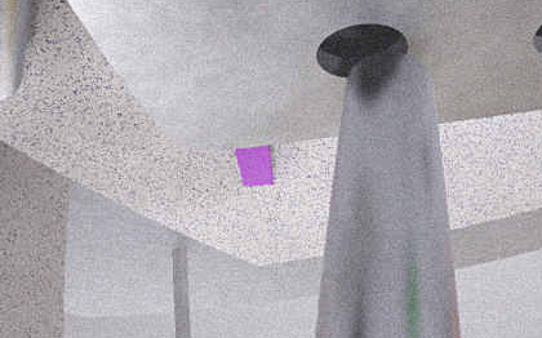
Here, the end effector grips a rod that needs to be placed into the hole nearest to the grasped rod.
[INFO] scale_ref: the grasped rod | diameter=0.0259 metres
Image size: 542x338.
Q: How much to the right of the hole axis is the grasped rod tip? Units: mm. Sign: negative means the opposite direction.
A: 6.1
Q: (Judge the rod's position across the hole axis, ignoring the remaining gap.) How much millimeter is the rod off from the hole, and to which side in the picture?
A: 6.1 mm to the right
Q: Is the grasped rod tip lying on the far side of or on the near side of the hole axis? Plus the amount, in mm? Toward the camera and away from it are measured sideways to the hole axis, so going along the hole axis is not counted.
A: 12.1 mm to the far side
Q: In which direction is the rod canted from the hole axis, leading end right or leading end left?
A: Right
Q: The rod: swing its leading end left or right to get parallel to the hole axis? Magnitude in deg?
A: 6° left
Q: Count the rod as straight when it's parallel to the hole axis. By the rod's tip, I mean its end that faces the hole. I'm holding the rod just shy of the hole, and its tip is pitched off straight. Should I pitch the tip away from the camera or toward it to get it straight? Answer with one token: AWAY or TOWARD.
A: TOWARD
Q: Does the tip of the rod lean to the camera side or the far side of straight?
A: It leans to the far side, by 27°.
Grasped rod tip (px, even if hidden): (389, 86)
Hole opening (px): (362, 52)
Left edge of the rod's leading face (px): (353, 90)
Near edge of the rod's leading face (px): (386, 54)
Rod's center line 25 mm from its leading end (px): (389, 139)
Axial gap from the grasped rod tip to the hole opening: 5.2 mm
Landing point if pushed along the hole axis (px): (386, 72)
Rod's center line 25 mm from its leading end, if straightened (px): (403, 163)
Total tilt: 27°
